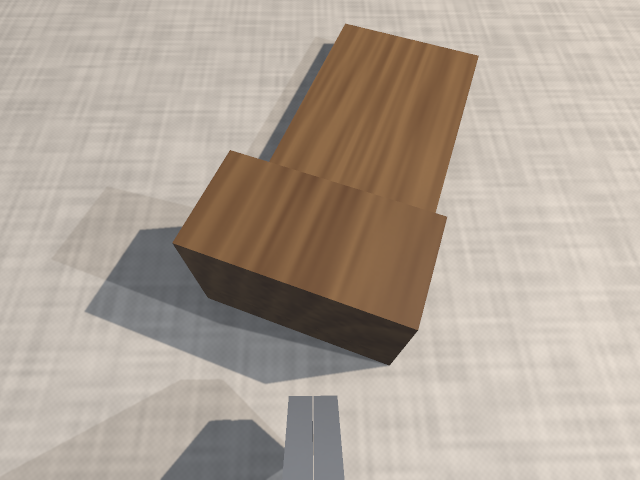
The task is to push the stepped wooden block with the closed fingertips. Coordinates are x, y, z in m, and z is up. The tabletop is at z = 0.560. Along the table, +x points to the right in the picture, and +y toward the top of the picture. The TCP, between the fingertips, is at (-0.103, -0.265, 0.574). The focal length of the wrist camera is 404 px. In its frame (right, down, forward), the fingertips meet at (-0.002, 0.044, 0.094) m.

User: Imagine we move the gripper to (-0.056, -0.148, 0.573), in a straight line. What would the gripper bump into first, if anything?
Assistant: The stepped wooden block

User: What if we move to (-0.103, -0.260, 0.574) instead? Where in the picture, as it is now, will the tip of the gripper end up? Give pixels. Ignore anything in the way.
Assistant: (313, 409)

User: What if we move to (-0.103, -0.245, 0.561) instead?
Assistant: (313, 356)
